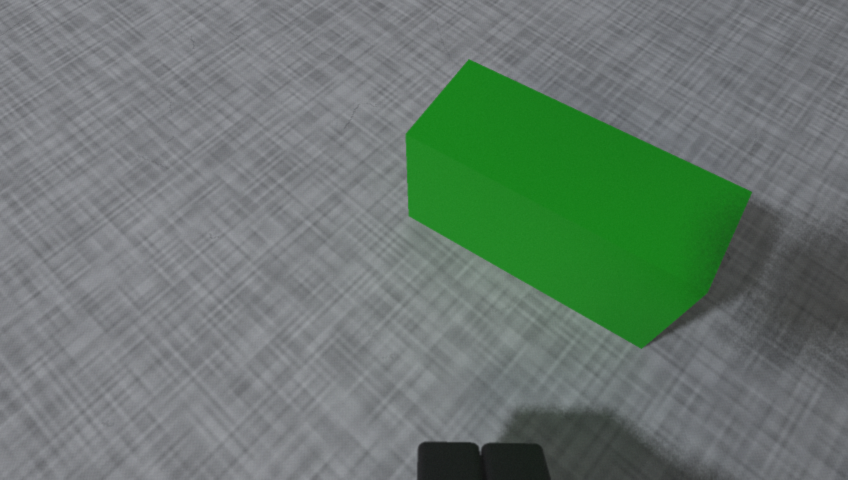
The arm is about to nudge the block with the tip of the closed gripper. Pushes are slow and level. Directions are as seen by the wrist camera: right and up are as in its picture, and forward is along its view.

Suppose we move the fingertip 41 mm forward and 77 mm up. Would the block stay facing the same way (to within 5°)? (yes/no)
no

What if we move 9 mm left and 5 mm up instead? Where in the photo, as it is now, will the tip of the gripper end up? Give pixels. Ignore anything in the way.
(428, 438)
